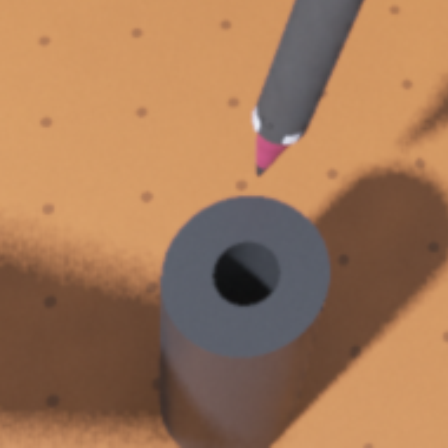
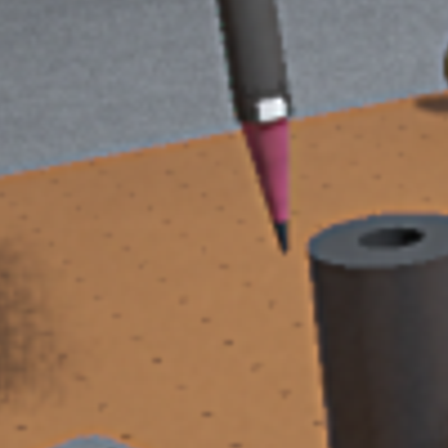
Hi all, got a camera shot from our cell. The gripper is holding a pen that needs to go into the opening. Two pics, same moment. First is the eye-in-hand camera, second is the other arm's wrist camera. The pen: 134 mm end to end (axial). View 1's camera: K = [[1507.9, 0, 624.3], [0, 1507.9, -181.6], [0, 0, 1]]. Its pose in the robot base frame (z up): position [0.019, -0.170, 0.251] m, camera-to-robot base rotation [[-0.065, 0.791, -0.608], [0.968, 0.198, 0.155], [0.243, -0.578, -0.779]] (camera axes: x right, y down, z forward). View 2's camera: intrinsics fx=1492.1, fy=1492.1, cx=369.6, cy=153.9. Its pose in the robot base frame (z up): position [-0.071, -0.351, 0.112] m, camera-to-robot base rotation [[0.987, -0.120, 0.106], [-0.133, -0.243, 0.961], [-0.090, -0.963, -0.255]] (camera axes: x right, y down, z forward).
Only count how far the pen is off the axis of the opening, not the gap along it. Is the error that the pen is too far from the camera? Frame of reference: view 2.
No
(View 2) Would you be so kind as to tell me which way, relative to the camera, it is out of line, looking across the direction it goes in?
Toward the camera
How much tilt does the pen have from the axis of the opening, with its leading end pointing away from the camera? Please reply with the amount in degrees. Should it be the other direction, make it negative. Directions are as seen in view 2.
-6
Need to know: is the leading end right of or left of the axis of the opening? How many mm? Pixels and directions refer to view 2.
13.3 mm left
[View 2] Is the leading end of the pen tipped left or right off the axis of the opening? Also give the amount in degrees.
3° right
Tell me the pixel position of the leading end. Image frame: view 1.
(259, 174)
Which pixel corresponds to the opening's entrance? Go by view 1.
(246, 273)
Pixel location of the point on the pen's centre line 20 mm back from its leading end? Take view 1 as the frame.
(285, 108)
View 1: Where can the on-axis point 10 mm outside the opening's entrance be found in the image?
(250, 245)
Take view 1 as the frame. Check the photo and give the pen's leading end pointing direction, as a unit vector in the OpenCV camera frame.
[-0.34, 0.58, 0.74]
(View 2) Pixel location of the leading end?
(284, 253)
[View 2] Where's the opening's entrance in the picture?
(390, 237)
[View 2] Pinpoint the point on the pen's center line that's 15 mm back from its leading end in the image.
(266, 133)
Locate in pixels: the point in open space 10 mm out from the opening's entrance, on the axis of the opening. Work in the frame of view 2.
(383, 160)
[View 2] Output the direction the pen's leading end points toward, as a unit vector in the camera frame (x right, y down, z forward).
[0.14, 0.98, 0.16]
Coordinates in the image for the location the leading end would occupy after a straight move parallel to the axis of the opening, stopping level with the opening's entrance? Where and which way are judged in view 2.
(285, 254)
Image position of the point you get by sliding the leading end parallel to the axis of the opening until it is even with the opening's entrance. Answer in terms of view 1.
(258, 174)
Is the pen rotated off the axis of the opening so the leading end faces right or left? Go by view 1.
Left
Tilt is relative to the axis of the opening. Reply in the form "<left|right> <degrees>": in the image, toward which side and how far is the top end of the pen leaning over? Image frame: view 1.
right 6
